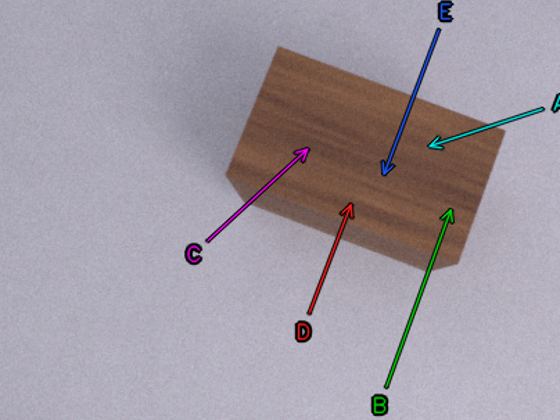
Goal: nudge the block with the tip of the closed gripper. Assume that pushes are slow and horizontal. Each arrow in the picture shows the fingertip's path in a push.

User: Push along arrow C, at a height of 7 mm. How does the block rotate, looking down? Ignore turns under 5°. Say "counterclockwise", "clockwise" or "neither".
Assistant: clockwise
